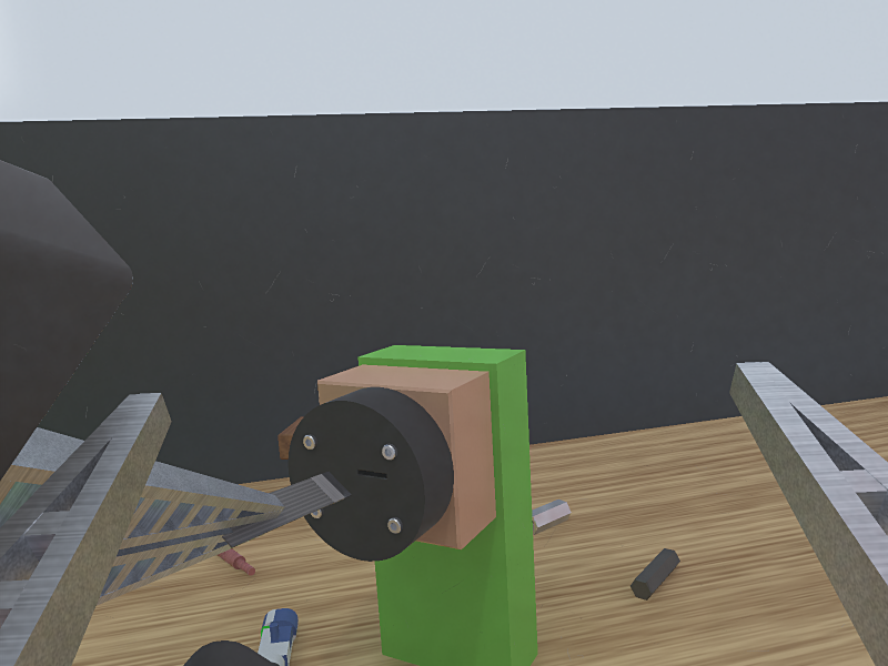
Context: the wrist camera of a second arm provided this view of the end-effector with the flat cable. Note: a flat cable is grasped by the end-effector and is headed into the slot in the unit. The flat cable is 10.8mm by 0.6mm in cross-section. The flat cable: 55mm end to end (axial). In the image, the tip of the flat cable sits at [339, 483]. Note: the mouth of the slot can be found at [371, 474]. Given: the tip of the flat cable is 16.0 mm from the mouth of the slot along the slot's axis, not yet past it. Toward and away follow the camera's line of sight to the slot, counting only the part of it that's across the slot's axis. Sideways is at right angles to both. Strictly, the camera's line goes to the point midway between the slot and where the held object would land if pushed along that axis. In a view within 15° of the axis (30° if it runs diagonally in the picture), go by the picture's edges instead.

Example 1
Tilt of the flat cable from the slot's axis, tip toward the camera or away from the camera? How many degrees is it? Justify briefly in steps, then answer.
Tip at [339, 483]
20 mm back along its center line: [302, 498]
If it were straight, that would be at [297, 507]
The difference has a component of 7.6 px toward the camera
At about 2.46 px/mm, that's 7.6 / 2.46 = 3.1 mm
Its back end leans asin(3.1 / 20) = 9° that way, so its tip points away from the camera
Answer: Away, 9°
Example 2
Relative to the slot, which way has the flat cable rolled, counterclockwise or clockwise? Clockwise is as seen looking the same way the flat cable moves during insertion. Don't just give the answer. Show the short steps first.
Across its tip, its midline runs from [328, 472] to [351, 495]
Matched to the slot, that would run from [325, 481] to [354, 485]
So it's rolled about 38° clockwise
Answer: Clockwise
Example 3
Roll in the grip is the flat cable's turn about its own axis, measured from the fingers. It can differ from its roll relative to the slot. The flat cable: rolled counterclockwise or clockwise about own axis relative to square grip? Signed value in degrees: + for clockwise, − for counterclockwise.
1
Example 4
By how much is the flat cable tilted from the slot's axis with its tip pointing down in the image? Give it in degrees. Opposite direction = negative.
5
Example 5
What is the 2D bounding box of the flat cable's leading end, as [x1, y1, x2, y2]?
[327, 471, 351, 496]
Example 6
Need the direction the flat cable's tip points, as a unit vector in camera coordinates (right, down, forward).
[0.40, -0.02, 0.92]
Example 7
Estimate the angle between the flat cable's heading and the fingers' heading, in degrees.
10°
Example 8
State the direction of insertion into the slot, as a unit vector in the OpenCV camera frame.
[0.48, -0.17, 0.86]
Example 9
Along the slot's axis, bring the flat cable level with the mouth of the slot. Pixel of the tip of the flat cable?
[368, 466]
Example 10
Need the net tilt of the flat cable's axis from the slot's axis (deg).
10°
